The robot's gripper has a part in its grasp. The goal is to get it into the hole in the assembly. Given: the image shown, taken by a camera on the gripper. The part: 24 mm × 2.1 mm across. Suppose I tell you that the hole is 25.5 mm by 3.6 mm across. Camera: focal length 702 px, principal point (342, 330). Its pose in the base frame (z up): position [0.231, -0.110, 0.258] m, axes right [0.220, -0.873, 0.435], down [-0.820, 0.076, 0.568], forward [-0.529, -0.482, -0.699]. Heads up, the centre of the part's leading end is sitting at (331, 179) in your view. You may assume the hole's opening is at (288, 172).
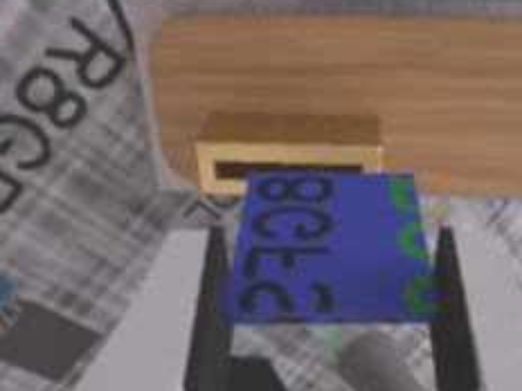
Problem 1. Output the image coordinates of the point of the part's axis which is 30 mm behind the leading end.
(331, 307)

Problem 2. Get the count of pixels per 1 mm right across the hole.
5.9

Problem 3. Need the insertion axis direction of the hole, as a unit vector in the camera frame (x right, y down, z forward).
[0.04, -0.63, 0.78]

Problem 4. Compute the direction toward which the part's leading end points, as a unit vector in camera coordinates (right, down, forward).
[-0.01, -0.65, 0.76]

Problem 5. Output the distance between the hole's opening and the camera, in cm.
12.4 cm

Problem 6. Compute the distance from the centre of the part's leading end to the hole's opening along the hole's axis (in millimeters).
16 mm

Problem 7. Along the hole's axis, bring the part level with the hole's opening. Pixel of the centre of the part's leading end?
(336, 134)

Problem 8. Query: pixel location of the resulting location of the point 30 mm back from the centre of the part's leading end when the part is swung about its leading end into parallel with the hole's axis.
(317, 299)

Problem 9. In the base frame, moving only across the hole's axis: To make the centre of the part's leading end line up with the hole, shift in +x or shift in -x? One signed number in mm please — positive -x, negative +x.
9

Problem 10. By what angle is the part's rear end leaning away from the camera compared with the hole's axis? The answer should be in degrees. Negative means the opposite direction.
1

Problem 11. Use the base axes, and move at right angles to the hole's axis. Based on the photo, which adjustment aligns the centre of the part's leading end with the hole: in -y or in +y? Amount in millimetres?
+y, 5 mm

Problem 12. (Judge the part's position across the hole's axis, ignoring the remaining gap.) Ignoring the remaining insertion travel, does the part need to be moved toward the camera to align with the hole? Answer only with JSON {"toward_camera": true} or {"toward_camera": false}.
{"toward_camera": false}

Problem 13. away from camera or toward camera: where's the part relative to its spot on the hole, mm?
toward camera, 8 mm

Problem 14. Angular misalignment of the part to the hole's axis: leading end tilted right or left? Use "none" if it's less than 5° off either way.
none

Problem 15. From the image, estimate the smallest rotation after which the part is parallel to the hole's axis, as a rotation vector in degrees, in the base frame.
[-3, 1, -1]

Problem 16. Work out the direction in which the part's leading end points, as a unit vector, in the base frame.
[0.13, -0.40, -0.90]
